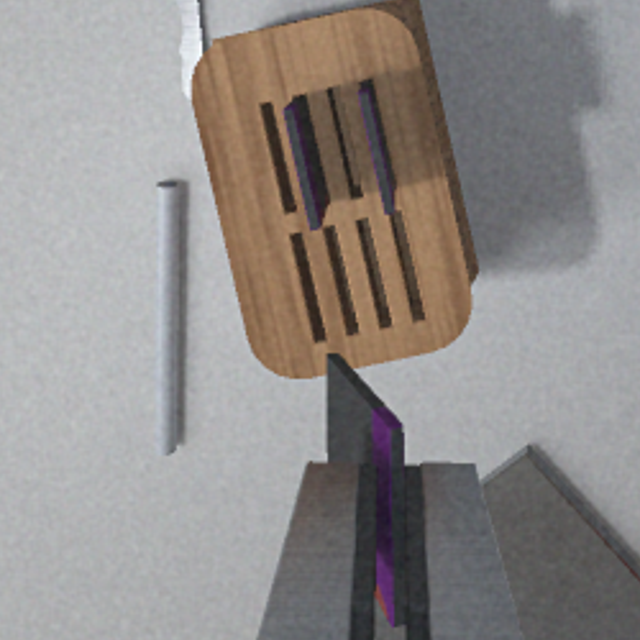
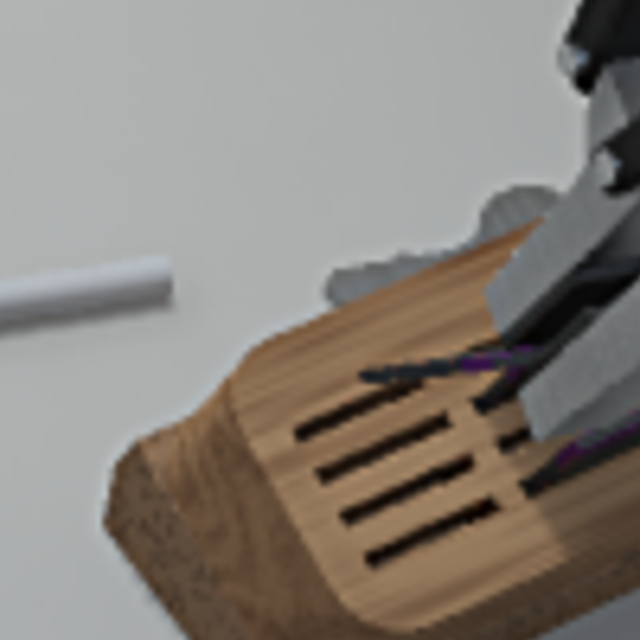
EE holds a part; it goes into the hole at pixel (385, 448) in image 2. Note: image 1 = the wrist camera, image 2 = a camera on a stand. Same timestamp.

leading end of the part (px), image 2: (430, 366)
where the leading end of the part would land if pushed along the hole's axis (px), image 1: (347, 324)
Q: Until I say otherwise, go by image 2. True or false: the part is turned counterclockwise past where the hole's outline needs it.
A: False
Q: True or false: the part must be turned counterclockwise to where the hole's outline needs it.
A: True
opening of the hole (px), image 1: (341, 281)
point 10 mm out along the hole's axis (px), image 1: (338, 298)
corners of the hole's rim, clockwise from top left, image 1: (323, 227), (335, 225), (360, 333), (348, 336)
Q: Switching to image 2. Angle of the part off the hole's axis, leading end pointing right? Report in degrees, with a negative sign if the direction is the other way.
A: -12
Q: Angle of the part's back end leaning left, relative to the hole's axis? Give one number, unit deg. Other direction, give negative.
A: -12
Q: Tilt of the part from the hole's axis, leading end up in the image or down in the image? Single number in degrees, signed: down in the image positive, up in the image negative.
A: -17
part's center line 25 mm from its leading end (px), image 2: (534, 354)
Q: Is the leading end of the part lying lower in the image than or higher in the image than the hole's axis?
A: lower
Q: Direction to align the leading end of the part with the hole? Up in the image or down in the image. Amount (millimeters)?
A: up, 4 mm
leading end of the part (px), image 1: (332, 428)
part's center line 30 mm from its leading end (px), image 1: (393, 517)
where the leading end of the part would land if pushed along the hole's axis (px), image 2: (330, 466)
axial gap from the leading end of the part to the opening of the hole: 41 mm
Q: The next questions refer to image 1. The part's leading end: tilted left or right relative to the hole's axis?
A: left
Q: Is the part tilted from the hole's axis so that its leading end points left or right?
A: left
